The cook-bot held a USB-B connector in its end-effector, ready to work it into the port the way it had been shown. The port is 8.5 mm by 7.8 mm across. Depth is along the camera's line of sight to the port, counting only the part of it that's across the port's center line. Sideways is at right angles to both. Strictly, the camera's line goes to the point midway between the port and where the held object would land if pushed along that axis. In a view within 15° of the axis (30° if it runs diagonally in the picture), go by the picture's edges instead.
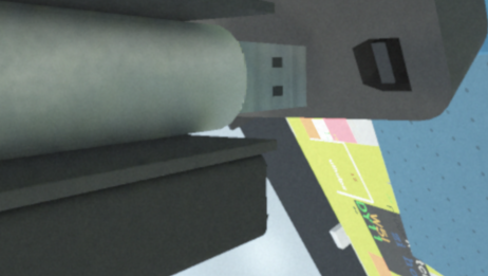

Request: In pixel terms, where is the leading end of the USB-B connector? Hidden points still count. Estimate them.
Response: (285, 76)
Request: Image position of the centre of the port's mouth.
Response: (381, 65)
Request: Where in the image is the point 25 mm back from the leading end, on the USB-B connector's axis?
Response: (91, 79)
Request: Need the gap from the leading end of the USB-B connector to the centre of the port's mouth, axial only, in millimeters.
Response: 6.7 mm
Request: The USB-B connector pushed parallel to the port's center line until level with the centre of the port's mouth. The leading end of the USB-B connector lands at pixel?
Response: (312, 54)
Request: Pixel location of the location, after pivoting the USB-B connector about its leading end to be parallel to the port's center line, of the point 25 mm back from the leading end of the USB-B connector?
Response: (131, 204)
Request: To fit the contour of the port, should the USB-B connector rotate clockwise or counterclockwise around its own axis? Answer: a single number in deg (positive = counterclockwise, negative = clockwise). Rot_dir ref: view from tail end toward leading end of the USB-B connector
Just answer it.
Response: 0
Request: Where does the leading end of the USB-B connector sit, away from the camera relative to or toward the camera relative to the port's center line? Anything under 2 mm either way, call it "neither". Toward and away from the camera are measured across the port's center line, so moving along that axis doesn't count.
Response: Away
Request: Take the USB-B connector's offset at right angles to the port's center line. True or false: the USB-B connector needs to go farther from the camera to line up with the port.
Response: False
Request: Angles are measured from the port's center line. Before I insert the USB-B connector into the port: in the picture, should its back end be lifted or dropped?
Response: Dropped
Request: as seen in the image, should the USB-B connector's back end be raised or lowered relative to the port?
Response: it should be lowered.
